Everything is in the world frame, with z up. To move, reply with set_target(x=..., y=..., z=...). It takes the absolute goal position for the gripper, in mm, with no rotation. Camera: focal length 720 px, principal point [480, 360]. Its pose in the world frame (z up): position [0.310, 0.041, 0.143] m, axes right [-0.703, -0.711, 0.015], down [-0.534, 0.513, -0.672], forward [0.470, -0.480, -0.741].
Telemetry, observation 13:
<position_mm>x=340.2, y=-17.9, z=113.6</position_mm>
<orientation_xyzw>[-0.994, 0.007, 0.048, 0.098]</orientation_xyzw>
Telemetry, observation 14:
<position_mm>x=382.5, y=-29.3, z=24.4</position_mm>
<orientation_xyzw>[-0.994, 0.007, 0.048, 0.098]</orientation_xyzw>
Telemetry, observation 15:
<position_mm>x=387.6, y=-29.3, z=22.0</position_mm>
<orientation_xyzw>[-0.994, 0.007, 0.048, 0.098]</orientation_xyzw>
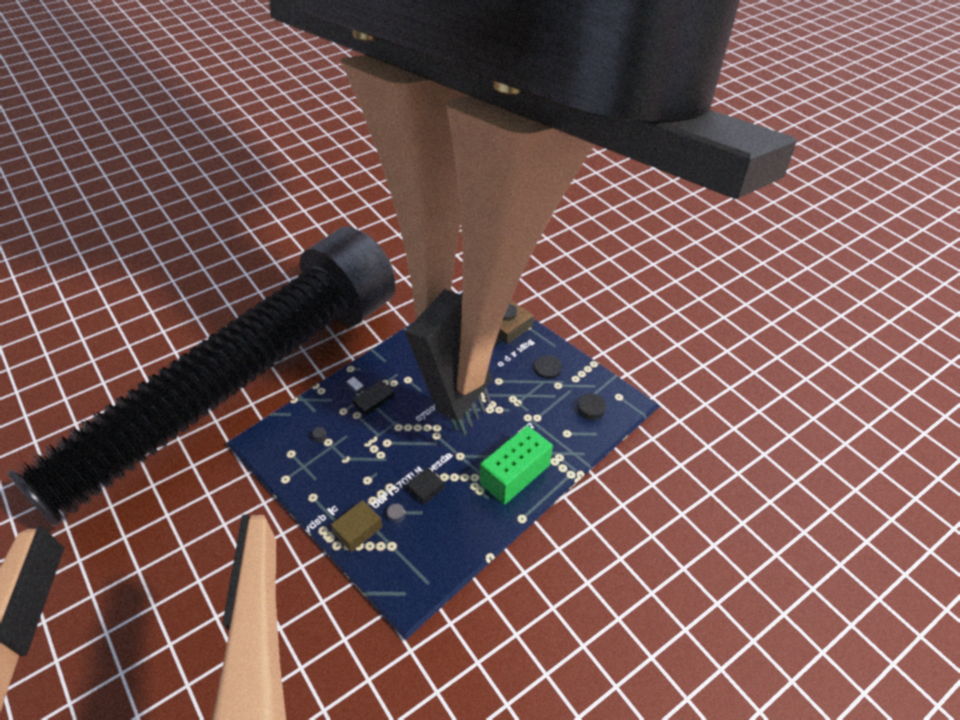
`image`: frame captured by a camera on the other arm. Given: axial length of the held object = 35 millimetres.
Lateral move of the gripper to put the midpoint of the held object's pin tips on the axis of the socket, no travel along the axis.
set_target(x=373.4, y=-29.8, z=22.0)

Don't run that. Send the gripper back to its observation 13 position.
set_target(x=340.2, y=-17.9, z=113.6)

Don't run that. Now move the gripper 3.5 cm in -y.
set_target(x=387.6, y=-64.3, z=22.0)

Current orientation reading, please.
[-0.994, 0.007, 0.048, 0.098]
